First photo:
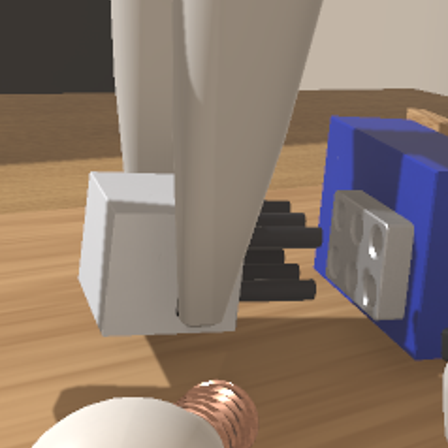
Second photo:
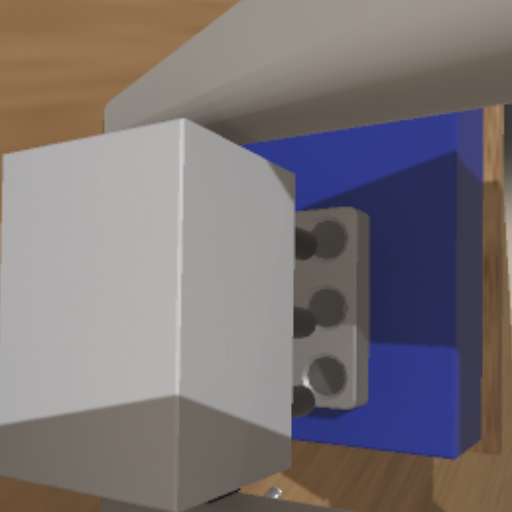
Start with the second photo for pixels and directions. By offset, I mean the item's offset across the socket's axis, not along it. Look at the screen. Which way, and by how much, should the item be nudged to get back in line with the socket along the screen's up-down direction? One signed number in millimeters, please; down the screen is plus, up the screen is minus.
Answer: -3 mm
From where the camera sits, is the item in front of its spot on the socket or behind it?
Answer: in front
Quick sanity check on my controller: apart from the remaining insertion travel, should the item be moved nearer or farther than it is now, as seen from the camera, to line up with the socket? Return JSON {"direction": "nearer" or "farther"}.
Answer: {"direction": "farther"}
